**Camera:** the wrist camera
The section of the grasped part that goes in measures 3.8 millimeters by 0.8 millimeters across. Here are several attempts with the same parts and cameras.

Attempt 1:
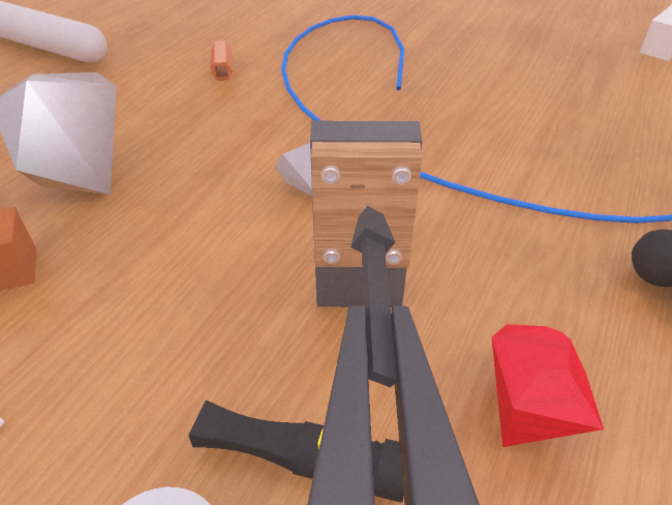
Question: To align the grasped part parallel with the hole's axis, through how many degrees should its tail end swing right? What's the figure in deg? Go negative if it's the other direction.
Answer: -1

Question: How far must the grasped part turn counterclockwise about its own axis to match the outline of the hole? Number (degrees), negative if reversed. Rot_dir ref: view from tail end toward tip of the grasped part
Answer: 31

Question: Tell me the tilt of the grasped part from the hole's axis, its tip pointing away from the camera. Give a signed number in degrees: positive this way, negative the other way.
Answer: 3

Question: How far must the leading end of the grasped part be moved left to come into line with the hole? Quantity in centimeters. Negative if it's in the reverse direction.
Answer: 0.3

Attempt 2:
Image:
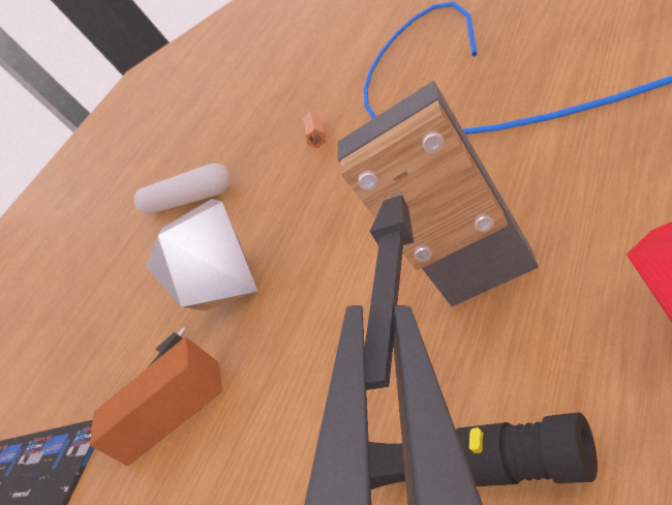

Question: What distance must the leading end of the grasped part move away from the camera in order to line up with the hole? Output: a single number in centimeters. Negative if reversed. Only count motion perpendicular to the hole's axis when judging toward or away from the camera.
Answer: -0.2

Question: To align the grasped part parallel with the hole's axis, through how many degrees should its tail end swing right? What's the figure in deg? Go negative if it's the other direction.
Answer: 9

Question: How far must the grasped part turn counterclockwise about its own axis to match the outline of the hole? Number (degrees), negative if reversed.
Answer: 8

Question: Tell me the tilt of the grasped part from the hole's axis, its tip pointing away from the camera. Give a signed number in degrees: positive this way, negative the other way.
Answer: -5

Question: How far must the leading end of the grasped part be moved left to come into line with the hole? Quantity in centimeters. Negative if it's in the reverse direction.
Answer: -0.1

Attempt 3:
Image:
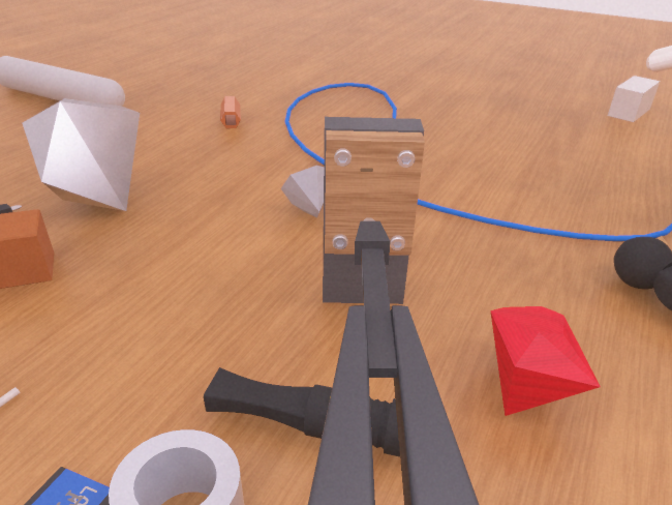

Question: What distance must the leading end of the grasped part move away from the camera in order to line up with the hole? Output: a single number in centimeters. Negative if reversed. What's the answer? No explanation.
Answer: -0.2

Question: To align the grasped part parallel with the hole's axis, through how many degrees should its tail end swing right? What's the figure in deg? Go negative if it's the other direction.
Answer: 0

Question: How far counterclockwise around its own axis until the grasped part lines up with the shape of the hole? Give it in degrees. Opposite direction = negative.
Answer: -1

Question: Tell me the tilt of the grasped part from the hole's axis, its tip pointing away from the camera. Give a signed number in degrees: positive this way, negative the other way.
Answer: 0

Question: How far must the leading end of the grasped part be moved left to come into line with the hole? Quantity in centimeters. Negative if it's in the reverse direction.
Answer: -0.1

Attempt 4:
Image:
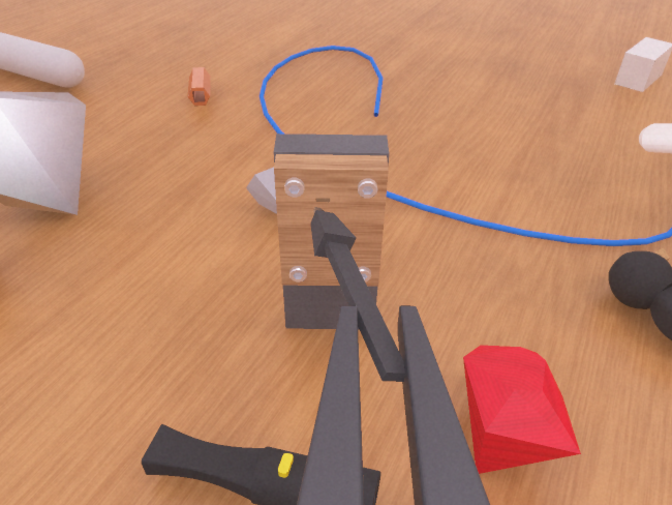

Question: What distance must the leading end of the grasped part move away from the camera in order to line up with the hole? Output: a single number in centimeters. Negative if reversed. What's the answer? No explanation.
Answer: -0.1

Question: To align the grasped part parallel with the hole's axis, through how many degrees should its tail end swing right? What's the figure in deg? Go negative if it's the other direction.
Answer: -16

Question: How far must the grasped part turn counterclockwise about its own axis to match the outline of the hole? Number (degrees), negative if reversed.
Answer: 22

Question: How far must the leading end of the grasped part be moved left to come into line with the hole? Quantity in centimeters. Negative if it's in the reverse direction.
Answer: -0.2

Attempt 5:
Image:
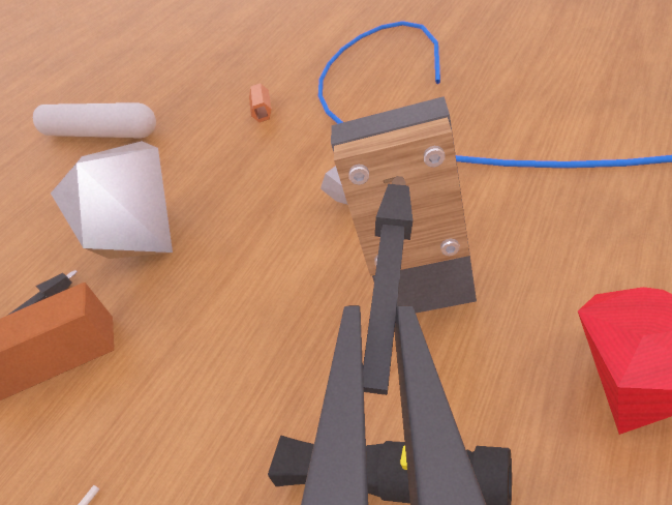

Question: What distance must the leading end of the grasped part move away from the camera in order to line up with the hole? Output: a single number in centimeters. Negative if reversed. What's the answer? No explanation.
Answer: 0.1

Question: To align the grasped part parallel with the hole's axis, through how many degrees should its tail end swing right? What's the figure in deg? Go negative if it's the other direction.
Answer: 11

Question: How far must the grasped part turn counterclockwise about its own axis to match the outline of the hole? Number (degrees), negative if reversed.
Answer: 15

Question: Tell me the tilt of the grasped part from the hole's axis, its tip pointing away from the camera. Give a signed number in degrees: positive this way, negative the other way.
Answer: -11

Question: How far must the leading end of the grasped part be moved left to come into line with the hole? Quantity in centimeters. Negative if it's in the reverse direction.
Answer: 0.2

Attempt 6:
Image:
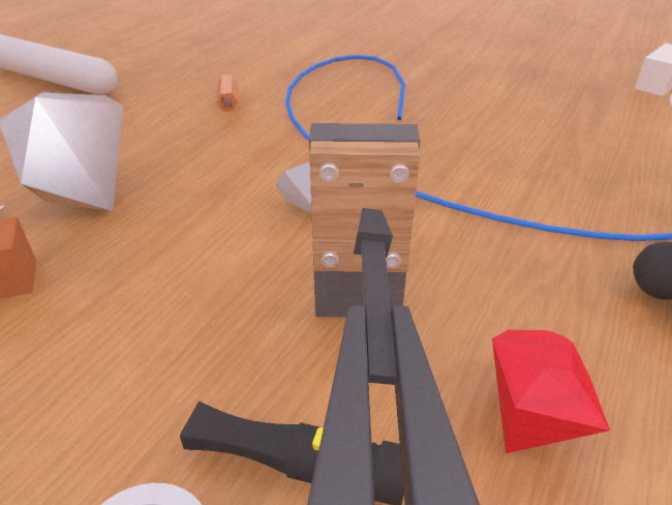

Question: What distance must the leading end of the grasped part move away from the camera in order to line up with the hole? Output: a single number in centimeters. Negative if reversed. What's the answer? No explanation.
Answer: -0.1

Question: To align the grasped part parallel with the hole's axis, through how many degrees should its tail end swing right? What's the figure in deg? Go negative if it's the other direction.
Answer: -1

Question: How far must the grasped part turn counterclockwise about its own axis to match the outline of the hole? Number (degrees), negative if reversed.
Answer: 8

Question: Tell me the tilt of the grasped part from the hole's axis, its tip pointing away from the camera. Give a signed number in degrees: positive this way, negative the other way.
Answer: -2

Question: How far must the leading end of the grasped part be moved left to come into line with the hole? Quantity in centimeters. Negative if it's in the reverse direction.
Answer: 0.4

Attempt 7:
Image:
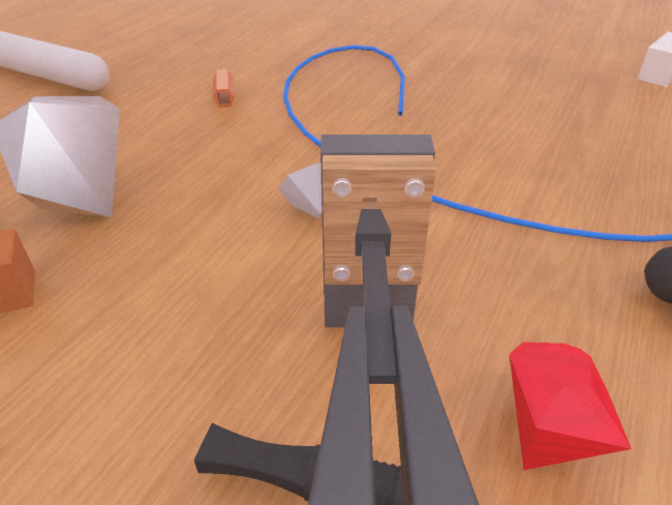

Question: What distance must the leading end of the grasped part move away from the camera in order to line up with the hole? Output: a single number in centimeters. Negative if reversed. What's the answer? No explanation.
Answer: 0.0

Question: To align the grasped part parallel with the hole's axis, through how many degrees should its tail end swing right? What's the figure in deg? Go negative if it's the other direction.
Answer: 0

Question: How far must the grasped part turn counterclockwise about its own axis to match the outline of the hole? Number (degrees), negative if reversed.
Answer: 0

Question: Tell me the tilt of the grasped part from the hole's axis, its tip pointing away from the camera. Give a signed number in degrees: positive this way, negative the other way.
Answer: 0

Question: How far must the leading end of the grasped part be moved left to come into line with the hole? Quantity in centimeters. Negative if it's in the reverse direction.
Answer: 0.0

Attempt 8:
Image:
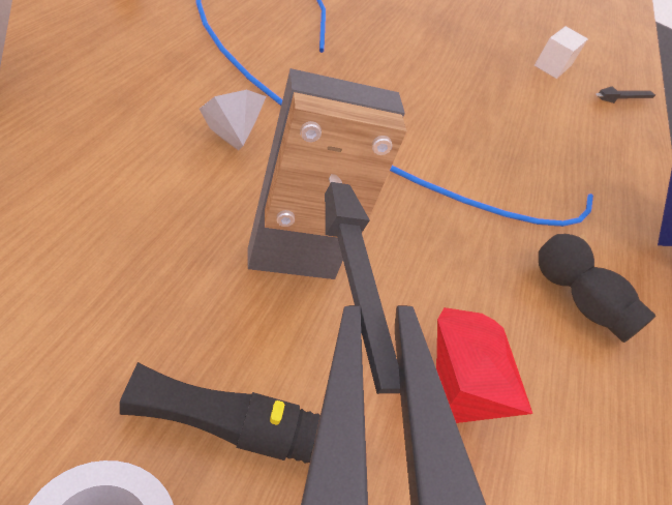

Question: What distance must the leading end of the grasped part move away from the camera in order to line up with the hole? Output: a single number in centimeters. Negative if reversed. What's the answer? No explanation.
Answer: 0.0

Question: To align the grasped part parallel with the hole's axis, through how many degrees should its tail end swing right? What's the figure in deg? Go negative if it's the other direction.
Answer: -5

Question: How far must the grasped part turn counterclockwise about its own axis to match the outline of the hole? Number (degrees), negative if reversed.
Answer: 6

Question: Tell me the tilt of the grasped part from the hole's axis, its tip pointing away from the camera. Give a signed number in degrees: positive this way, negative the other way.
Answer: -8

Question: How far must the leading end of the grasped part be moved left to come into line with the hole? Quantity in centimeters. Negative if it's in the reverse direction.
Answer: -0.1
